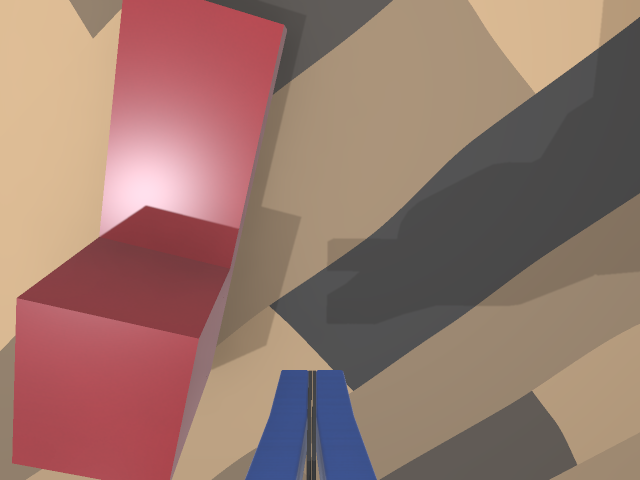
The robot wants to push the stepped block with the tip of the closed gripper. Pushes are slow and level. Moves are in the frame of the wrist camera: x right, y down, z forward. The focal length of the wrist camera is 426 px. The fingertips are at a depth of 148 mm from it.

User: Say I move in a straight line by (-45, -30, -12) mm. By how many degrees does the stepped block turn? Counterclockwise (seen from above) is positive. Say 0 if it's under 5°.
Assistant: 15

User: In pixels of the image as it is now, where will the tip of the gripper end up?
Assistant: (171, 305)

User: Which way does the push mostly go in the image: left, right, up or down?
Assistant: left

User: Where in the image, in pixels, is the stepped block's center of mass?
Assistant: (152, 290)

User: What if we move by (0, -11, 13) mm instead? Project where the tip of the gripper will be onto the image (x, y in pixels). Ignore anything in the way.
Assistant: (312, 347)

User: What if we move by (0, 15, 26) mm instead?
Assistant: (313, 401)

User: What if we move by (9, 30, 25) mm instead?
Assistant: (335, 439)

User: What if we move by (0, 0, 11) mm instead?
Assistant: (312, 376)
